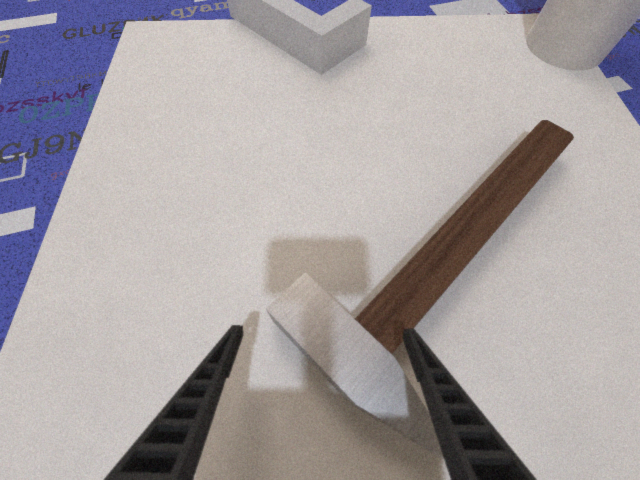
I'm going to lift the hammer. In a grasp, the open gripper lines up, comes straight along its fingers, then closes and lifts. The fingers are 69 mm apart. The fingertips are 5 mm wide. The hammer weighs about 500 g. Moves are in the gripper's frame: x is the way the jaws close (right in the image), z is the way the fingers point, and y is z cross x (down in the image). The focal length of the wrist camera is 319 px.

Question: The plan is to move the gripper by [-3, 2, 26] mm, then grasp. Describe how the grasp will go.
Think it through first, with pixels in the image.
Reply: Open fingertips: [249, 300] and [384, 303]
Their height above the table: 20 mm
Way in: a finger hits the hammer at [391, 311].
Answer: A finger hits the hammer on the way in.
